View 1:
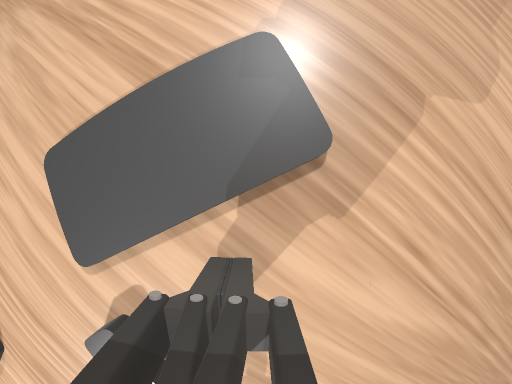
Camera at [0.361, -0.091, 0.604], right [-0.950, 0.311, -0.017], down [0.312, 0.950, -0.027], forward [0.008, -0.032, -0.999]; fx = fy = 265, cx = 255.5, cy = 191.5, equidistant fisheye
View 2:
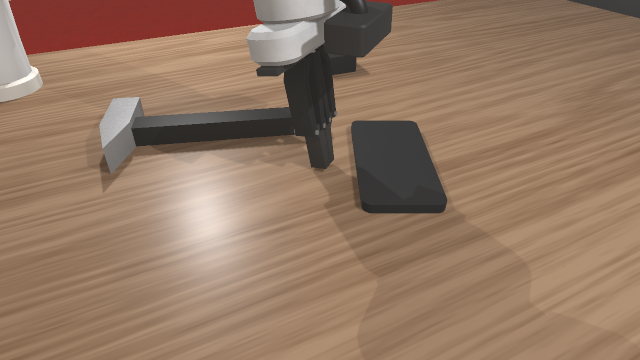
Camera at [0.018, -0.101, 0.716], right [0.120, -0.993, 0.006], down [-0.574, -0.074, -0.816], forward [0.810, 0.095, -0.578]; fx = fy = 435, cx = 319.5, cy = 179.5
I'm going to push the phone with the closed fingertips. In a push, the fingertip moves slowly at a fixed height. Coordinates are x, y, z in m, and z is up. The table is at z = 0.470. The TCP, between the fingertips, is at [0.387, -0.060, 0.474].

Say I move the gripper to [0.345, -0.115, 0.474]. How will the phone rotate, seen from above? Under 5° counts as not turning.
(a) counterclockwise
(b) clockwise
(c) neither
a

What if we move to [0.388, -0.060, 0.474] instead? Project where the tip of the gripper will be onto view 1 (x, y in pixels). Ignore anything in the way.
[229, 273]
